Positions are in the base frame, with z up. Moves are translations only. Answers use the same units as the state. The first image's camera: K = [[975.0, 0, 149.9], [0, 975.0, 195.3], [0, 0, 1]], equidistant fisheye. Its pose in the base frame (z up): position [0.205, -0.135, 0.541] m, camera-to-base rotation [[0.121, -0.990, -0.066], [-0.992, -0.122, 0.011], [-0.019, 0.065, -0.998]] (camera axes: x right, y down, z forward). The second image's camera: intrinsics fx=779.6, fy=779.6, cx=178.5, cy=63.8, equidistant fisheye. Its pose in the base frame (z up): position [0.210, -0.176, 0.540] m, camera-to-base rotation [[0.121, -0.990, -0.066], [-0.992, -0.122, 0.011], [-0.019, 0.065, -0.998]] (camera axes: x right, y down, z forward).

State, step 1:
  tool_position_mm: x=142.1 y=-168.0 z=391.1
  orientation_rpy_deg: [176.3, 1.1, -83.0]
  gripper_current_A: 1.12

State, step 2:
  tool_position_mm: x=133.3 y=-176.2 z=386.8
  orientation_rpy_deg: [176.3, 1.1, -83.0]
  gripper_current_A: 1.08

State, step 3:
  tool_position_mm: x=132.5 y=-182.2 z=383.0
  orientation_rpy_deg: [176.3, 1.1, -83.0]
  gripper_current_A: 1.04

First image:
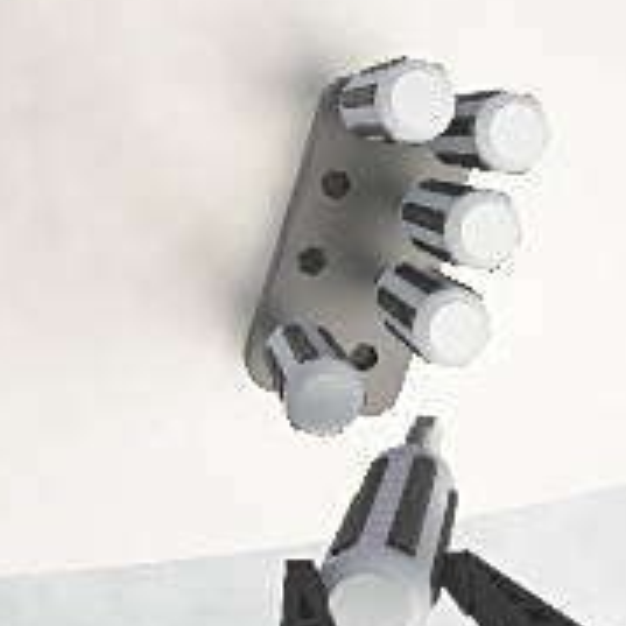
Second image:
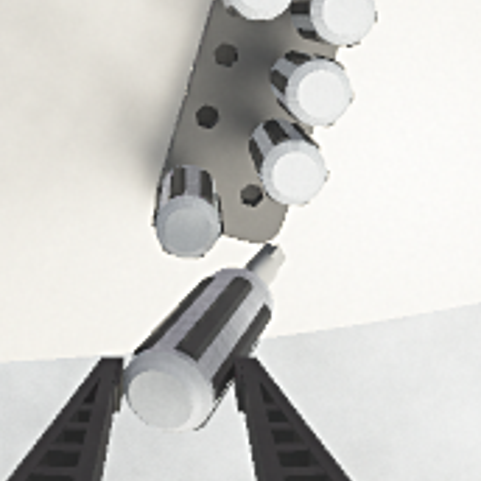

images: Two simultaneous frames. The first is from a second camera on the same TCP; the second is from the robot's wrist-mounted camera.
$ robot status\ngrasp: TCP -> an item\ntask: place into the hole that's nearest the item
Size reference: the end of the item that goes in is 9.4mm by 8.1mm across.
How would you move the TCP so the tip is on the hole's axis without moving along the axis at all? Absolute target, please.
x=133.0 y=-181.5 z=383.0

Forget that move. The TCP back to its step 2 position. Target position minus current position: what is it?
x=0.8 y=6.0 z=3.8
